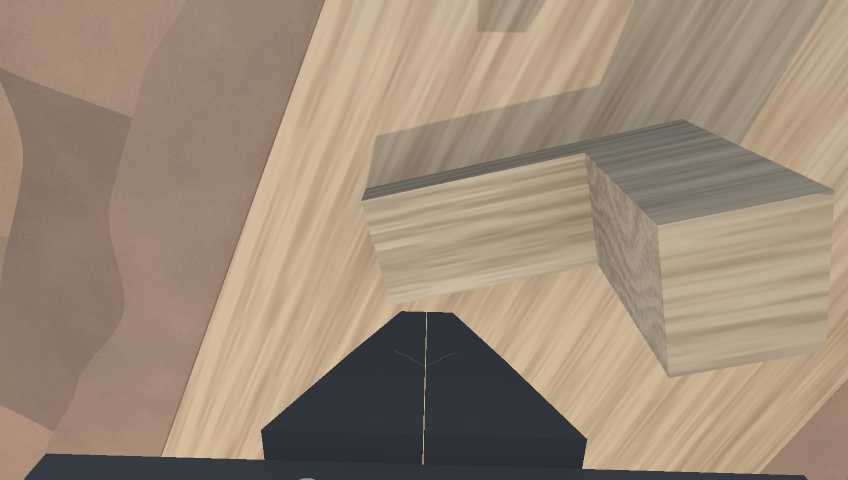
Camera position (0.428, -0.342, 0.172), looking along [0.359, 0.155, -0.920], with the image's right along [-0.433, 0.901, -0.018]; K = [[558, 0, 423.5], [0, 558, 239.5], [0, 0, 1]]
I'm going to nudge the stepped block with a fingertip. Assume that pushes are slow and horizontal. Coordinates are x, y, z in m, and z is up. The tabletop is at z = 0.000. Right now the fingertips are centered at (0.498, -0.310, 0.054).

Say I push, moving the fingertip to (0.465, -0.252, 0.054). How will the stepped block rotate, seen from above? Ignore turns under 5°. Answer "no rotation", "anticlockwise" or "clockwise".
anticlockwise

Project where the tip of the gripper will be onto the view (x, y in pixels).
(698, 326)

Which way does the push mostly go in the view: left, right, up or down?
right

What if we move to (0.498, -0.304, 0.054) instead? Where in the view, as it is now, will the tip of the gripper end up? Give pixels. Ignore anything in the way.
(447, 348)

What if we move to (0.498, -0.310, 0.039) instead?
(426, 309)
